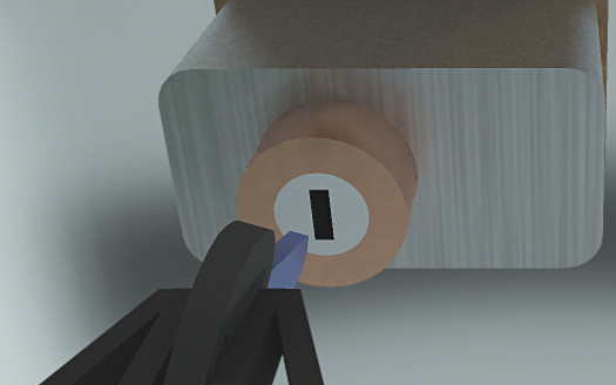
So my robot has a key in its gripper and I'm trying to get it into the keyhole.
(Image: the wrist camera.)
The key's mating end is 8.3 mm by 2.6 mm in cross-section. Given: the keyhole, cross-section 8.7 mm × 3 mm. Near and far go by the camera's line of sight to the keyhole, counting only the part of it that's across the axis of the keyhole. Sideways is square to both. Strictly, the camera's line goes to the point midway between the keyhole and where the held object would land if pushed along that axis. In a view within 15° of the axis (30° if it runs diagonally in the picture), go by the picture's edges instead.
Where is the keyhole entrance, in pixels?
(321, 214)
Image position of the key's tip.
(295, 258)
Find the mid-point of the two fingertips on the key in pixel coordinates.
(233, 309)
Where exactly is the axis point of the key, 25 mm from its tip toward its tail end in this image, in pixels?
(255, 298)
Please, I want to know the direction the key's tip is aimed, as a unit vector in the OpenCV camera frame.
[-0.04, -0.12, 0.99]
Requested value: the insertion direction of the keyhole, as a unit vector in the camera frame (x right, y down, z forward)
[0.01, -0.48, 0.88]
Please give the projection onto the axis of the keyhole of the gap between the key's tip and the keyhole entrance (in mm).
17.3
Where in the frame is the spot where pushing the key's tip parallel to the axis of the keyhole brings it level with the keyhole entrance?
(319, 197)
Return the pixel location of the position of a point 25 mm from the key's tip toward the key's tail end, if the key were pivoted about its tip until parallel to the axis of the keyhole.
(251, 371)
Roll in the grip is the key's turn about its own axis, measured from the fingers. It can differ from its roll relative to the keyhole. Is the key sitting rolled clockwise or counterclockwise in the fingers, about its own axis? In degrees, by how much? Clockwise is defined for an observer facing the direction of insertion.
17° clockwise
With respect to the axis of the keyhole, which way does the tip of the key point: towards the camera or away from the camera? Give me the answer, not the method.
away
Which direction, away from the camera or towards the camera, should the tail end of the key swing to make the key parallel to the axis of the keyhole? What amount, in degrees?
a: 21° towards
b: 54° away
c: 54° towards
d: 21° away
d
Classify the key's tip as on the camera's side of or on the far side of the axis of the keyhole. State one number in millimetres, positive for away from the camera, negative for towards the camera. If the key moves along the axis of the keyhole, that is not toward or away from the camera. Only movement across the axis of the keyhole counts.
-2.7
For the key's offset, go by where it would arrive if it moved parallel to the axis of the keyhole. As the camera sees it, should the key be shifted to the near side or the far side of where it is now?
the far side
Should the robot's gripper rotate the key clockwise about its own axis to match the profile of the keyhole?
no
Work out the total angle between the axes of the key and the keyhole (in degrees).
22
